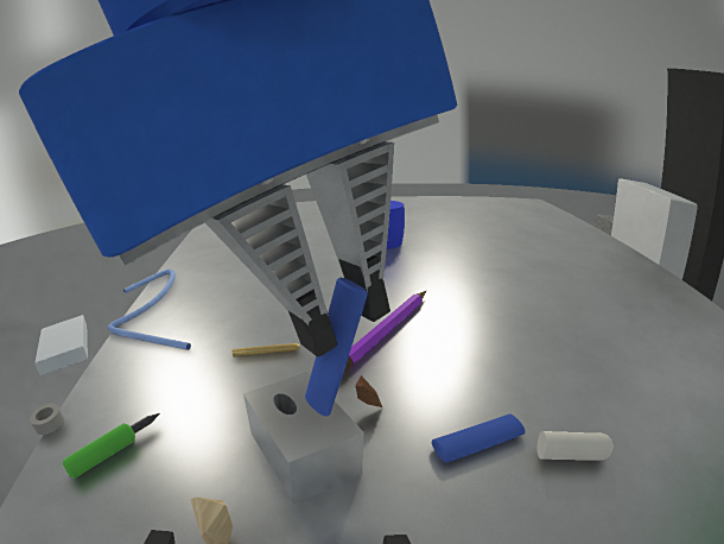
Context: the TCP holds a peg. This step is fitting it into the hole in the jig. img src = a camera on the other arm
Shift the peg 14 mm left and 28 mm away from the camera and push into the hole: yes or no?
No. Swing the peg's top 18 deg left and 6 deg toward the camera, pivoting on its tip. Twist it 4 deg clockwise, as seen from its top. Then make that move, and guide it straight in.
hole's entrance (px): (284, 403)
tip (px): (316, 406)
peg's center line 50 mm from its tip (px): (350, 291)
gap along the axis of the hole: 19 mm
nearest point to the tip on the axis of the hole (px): (280, 371)
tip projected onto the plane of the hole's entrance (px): (319, 440)
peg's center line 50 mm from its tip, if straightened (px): (307, 294)
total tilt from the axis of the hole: 19 deg
